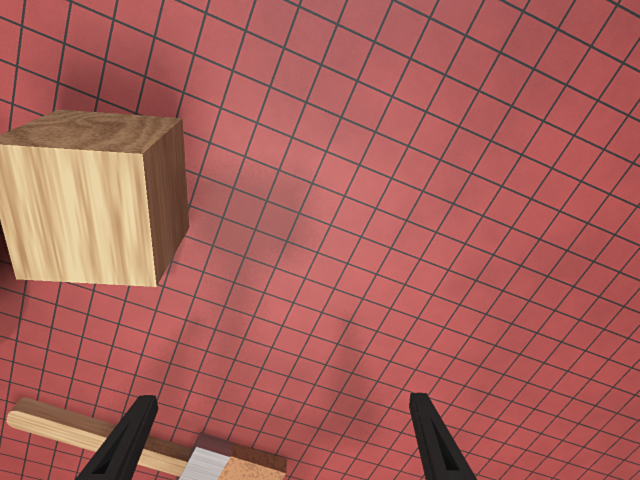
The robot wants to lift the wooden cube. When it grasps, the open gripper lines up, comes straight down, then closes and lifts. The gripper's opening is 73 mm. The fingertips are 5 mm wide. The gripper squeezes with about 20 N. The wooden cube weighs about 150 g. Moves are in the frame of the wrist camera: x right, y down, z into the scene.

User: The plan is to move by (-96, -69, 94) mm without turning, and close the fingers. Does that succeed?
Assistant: Yes.
